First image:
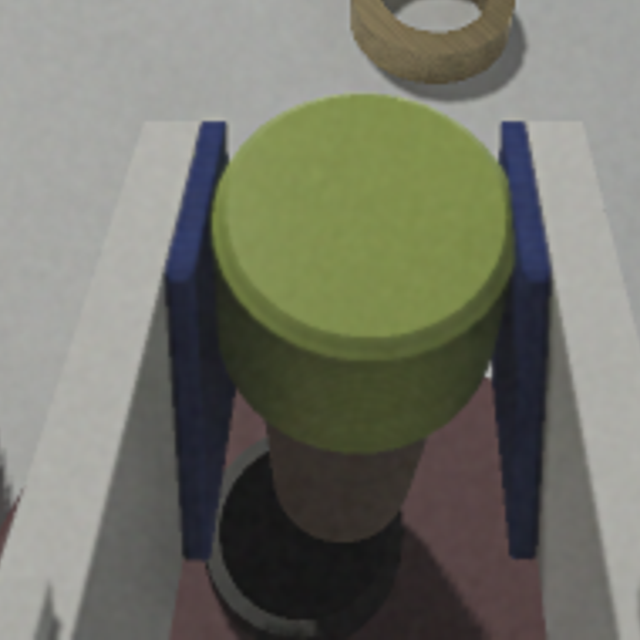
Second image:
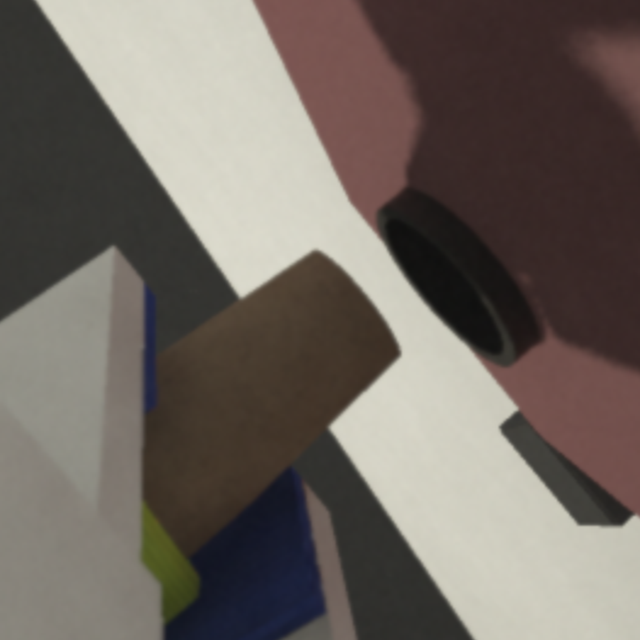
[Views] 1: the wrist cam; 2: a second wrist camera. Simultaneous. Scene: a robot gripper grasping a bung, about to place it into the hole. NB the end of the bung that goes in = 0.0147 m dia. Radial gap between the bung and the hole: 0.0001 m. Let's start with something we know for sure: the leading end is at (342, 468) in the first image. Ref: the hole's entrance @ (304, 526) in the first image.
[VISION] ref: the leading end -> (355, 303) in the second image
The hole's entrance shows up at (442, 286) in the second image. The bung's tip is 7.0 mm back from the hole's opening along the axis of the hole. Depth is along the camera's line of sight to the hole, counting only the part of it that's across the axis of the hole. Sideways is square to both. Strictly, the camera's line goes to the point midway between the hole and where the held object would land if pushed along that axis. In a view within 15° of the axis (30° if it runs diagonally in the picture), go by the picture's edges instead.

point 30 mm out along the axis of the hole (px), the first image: (314, 356)
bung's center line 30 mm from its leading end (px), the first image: (360, 281)
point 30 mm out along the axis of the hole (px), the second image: (176, 505)
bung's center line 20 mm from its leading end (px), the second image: (177, 447)
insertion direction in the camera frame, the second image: [0.79, -0.58, 0.20]
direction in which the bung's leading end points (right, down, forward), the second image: [0.79, -0.58, 0.20]
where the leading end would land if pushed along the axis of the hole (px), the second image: (414, 255)
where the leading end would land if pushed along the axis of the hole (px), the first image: (339, 503)
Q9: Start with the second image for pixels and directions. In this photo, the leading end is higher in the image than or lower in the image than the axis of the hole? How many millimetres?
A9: higher, 3.6 mm
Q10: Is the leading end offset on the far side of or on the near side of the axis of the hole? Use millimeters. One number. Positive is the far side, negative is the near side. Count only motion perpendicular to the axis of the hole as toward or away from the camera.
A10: 0.4
